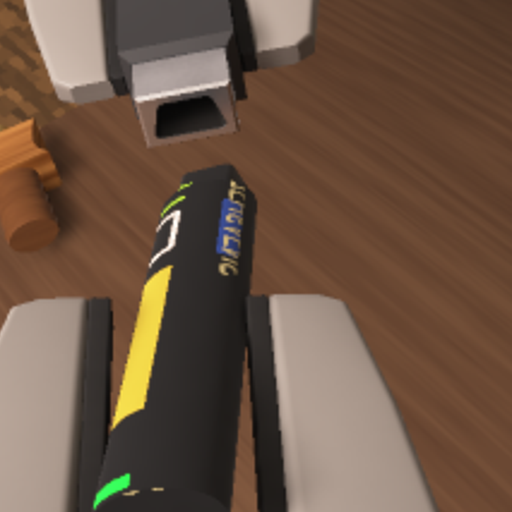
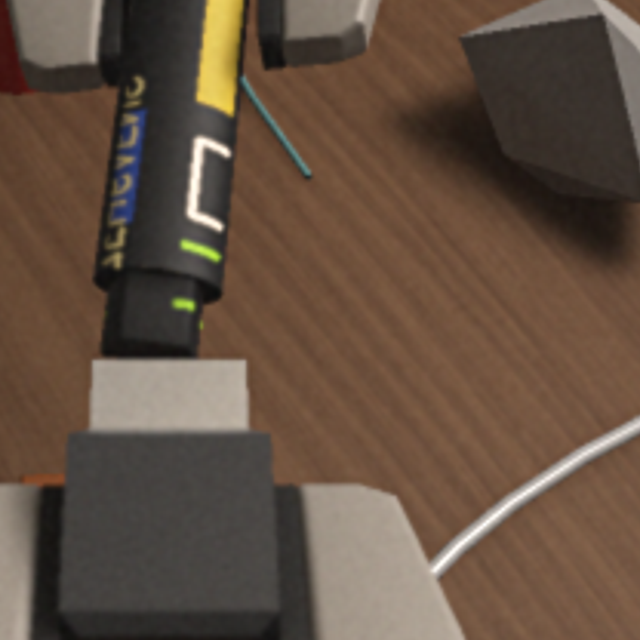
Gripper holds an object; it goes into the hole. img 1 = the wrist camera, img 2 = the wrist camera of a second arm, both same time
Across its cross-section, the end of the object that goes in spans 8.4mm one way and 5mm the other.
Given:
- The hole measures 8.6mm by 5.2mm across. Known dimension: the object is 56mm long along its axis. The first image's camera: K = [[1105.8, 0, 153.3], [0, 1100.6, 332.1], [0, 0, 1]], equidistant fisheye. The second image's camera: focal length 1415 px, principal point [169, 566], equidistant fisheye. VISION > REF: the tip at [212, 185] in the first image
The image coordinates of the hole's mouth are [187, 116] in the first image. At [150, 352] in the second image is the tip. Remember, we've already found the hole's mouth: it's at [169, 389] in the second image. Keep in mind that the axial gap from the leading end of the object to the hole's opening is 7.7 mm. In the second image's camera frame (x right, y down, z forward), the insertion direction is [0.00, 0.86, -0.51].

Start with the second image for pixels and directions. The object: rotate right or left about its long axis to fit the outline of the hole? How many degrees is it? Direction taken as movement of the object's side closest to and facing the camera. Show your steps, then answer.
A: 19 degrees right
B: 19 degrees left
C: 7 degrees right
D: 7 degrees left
Across its tip, its midline runs from [101, 346] to [199, 359]
Matched to the hole, that would run from [101, 348] to [199, 356]
So it's rolled about 7° right
Final answer: D
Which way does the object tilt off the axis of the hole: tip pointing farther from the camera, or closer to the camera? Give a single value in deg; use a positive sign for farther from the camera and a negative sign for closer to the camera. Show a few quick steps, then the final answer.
Tip at [150, 352]
30 mm back along its center line: [183, 60]
If it were straight, that would be at [152, 117]
The difference has a component of 66.1 px closer to the camera
At about 7.94 px/mm, that's 66.1 / 7.94 = 8.3 mm
Its tail end leans asin(8.3 / 30) = 16° that way, so its tip points farther from the camera
Final answer: +16
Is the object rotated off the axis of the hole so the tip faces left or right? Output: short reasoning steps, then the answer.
Tip at [150, 352]
30 mm back along its center line: [183, 60]
If it were straight, that would be at [152, 117]
The difference has a component of 29.6 px right
At about 10.53 px/mm, that's 29.6 / 10.53 = 2.8 mm
Its tail end leans asin(2.8 / 30) = 5° that way, so its tip points left
Final answer: Left
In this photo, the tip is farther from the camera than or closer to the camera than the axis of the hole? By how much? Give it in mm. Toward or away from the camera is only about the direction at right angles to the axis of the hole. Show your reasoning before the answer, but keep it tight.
The second image: tip at [150, 352], hole at [169, 389]
The first image: tip at [212, 185], hole at [187, 116]
Let g be the gap along the axis, d the offset away from the second image's camera, and s the offset to the right in the second image
s ≈ -1.5 mm
In the second image it looks 3.1 mm out along the axis: 0.79 g - 0.62 d - 0.01 s = 3.1
In the first image it looks 8.4 mm out along the axis: 0.63 g + 0.77 d + 0.1 s = 8.4
Solving: g = 7.7 mm, d = 4.8 mm
Final answer: Farther, 4.8 mm
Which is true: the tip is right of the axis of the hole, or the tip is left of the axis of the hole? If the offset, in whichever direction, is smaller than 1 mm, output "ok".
Left
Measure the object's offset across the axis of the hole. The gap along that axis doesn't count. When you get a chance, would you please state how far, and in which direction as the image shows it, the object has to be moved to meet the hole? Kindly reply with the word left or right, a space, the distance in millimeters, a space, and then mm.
right 1.5 mm
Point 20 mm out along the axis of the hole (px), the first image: [199, 232]
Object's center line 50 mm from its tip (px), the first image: [167, 470]
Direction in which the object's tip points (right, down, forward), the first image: [0.12, -0.57, 0.81]
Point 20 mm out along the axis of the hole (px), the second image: [169, 209]
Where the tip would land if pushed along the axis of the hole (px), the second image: [149, 425]
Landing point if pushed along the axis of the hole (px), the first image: [208, 143]
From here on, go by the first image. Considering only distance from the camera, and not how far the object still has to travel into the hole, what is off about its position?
It is too far from the camera
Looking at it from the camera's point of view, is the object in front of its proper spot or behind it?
behind
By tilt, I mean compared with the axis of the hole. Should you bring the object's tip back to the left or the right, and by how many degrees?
The left, 7°
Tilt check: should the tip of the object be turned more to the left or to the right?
left
